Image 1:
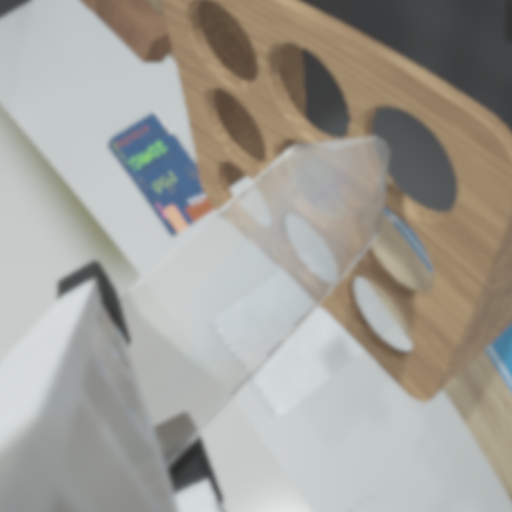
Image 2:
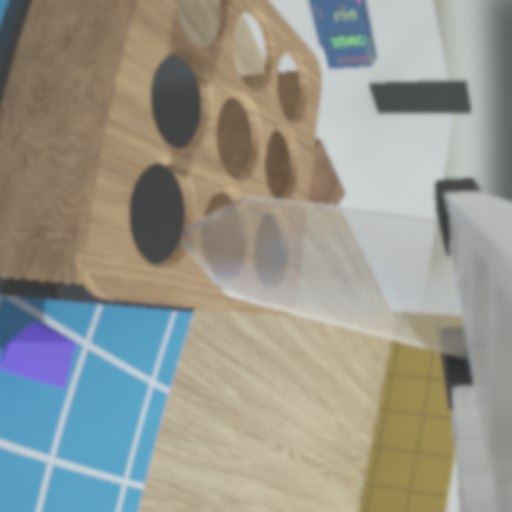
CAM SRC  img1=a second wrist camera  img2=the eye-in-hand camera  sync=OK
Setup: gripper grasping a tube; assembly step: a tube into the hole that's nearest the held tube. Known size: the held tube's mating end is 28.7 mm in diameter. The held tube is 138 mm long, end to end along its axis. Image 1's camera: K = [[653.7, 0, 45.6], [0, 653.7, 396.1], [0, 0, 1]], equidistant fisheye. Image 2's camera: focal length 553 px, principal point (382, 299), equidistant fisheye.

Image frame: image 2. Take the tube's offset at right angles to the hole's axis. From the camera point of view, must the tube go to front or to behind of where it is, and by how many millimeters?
To front, 4 mm
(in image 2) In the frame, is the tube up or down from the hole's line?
It's down from the line in the frame.
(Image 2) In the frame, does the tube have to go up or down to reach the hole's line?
It has to go up in the frame.
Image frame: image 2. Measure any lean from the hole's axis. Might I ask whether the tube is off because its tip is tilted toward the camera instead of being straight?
No
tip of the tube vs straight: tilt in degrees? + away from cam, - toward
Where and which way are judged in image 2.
+15°
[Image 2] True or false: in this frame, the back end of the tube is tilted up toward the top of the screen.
False
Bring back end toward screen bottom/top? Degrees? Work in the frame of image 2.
Toward screen top, 5°
